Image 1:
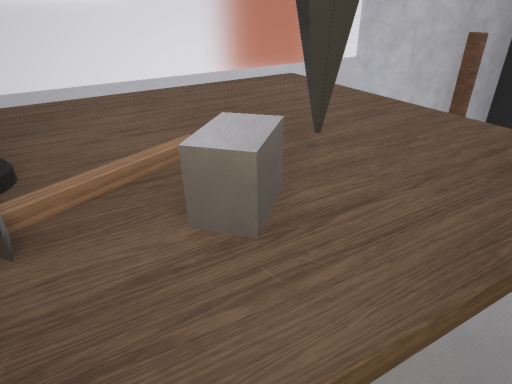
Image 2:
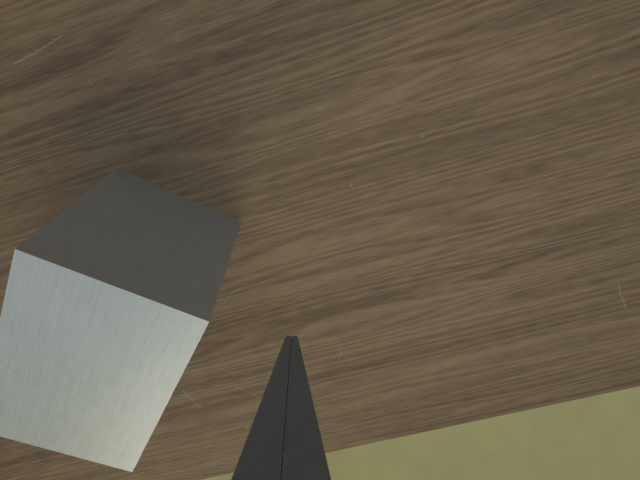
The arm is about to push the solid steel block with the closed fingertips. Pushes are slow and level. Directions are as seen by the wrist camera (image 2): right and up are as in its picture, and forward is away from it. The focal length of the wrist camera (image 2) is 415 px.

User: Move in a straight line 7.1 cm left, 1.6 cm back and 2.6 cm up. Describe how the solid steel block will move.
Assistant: It slides, and turns counterclockwise by about 40° (seen from above).

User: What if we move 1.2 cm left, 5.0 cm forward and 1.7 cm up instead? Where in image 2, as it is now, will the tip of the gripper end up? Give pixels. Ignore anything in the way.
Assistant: (275, 282)

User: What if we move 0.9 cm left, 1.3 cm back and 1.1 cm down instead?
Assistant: (264, 377)
